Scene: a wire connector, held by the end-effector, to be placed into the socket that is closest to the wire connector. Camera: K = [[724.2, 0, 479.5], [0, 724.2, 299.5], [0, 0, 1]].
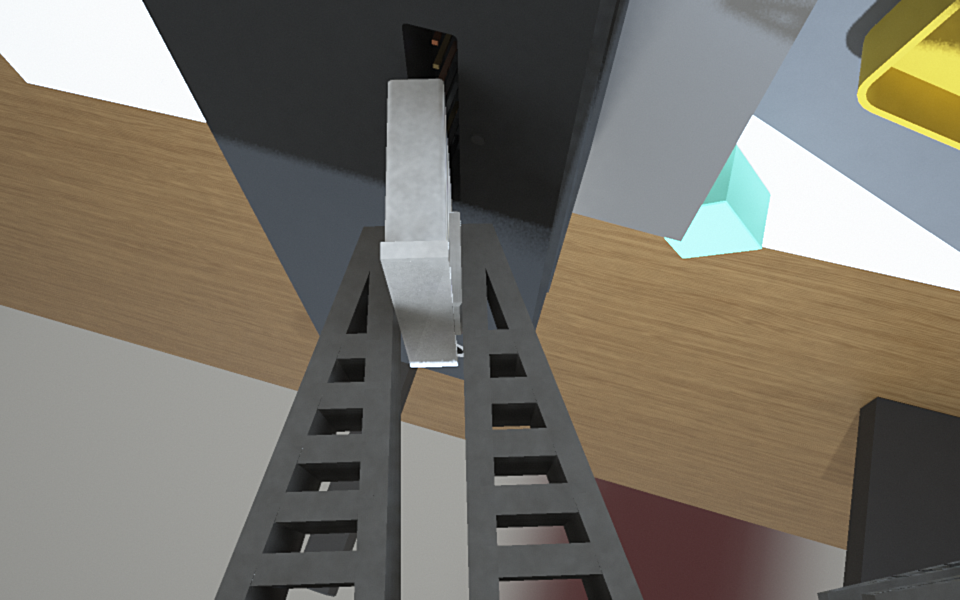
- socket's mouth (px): [435, 126]
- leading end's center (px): [425, 163]
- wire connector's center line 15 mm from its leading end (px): [425, 257]
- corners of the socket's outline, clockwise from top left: [401, 22], [457, 35], [460, 202], [420, 191]
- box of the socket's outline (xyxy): [401, 22, 460, 202]
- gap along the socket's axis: 0.36 cm
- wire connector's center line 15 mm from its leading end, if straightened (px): [389, 251]
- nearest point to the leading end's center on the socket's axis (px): [427, 147]
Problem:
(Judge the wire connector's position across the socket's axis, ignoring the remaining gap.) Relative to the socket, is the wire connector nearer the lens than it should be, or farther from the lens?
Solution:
Farther
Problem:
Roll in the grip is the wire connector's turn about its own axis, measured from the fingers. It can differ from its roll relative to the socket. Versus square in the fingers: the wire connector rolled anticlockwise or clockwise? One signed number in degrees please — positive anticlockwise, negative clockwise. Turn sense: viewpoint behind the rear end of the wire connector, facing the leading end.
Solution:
0
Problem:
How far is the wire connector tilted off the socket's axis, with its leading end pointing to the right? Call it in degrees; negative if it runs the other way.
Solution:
-18
